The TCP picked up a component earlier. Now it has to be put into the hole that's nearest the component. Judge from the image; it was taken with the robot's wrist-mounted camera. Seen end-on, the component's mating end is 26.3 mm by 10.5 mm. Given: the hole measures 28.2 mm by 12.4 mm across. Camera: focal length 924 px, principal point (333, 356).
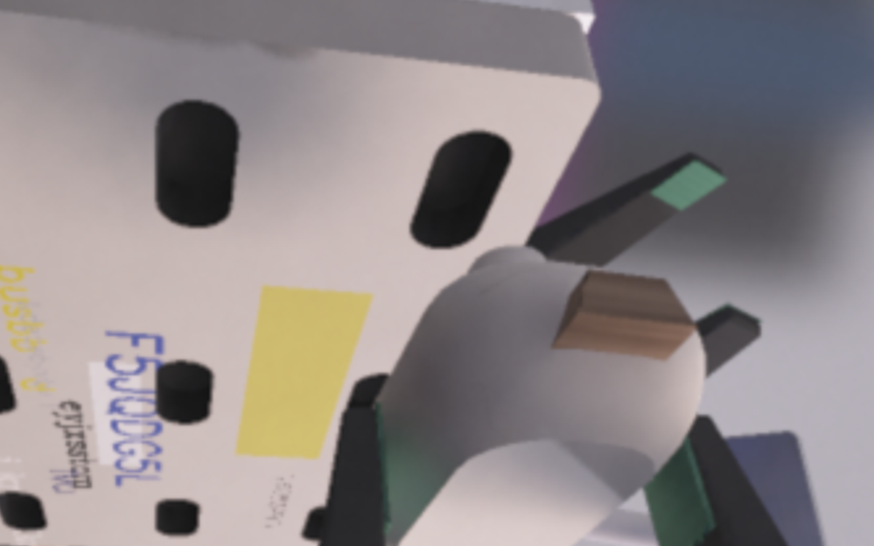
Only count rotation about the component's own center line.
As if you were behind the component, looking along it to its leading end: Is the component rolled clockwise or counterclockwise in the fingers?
clockwise
